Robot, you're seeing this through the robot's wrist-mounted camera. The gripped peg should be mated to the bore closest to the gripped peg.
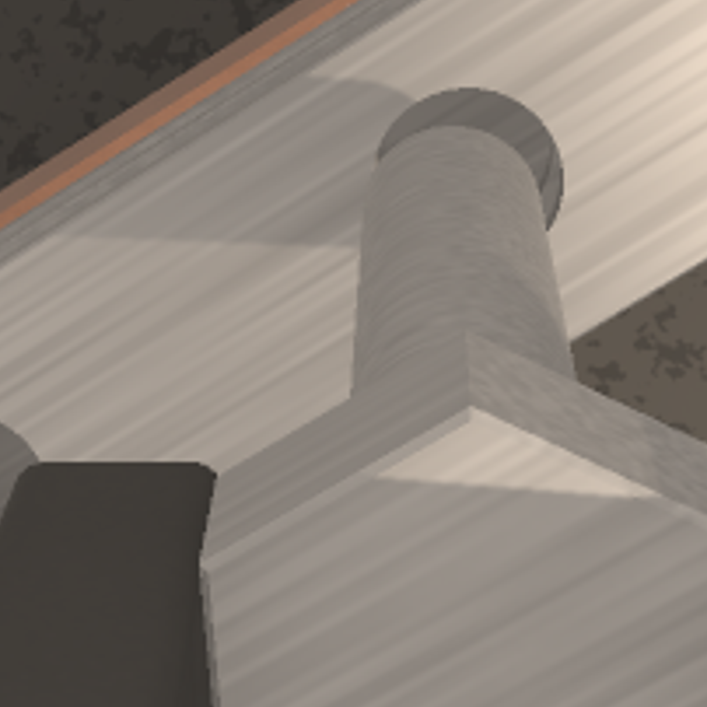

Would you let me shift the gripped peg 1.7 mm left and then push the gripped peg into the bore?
Not yet. That move goes the wrong way. Tilt the gripped peg's back end 6 degrees toward the top of the picture, pivoting on its leading end. Shift the gripped peg 1.7 mm right. Then slide it straight in.
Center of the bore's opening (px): [467, 182]
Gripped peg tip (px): [452, 210]
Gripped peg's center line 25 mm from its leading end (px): [459, 323]
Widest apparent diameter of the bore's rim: 192 px
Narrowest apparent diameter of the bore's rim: 185 px
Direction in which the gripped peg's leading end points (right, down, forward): [-0.01, -0.30, 0.95]
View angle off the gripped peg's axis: 21 degrees
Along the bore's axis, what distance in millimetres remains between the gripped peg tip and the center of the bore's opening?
Hard to tell from nearly end-on: about 0 to 18 mm. A look from the side would help.
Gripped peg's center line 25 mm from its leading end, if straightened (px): [455, 290]
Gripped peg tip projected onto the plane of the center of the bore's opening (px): [450, 182]
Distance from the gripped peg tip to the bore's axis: 1.7 mm
